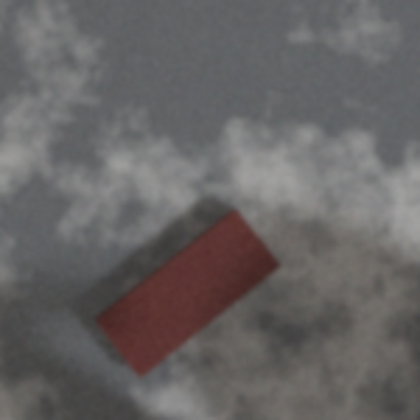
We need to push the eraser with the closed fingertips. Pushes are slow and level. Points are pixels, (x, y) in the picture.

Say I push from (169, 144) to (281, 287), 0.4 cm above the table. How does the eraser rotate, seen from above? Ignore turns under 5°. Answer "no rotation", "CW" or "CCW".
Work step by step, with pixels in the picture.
In the picture, it goes mostly down.
The center of mass is at (187, 291).
The push's line passes right of the center of mass.
Pushing down, right of the center of mass, turns it clockwise.
Answer: CW
